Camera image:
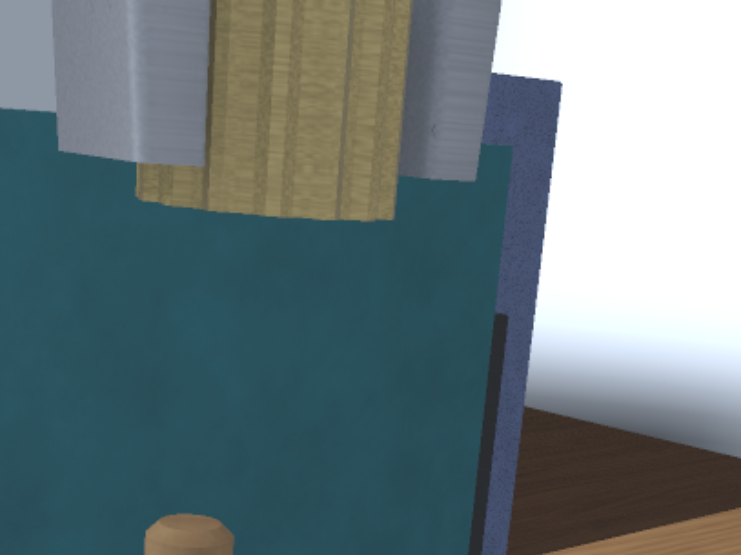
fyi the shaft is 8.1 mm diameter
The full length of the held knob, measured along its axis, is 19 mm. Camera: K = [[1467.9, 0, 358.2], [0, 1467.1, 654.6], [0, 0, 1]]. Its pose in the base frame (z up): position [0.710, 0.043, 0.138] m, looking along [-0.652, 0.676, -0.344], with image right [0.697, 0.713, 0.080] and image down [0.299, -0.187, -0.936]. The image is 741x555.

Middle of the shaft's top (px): (190, 522)
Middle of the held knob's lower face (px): (266, 207)
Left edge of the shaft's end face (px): (158, 520)
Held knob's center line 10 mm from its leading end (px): (273, 85)
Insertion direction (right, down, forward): [-0.08, 0.94, 0.34]
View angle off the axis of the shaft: 75°
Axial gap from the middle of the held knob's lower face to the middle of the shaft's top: 28 mm
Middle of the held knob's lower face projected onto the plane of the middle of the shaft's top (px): (248, 516)

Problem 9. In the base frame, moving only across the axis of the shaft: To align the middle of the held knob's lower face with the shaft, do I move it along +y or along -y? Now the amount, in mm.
6 mm -y

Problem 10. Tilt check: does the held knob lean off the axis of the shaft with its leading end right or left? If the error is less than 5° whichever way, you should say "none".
none

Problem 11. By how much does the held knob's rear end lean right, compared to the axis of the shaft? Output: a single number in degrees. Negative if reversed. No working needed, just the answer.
0

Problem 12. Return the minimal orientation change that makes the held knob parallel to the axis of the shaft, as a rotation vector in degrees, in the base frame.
[0, 0, 0]

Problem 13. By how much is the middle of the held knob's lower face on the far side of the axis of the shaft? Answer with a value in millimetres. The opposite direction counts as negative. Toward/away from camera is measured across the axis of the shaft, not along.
3

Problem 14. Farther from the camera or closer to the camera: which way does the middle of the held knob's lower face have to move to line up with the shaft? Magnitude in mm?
3 mm closer

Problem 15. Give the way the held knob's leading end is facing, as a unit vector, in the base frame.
[0.00, 0.00, -1.00]

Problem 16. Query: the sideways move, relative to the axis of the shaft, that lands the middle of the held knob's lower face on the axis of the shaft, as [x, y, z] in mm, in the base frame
[-1.0, -6.2, 0.0]

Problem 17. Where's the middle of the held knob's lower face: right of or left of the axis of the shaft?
Right

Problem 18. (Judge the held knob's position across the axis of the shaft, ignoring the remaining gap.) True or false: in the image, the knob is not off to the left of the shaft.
True
